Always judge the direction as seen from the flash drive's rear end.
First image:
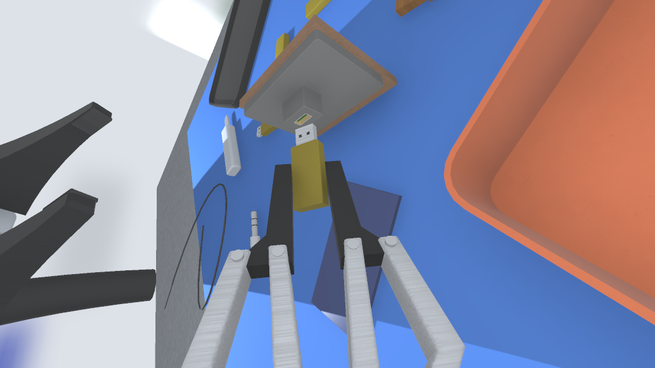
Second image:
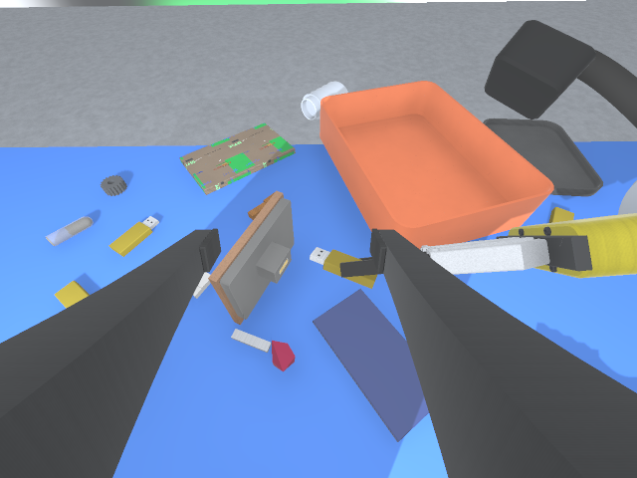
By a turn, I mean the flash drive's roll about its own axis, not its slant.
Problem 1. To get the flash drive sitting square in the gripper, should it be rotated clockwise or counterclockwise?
clockwise
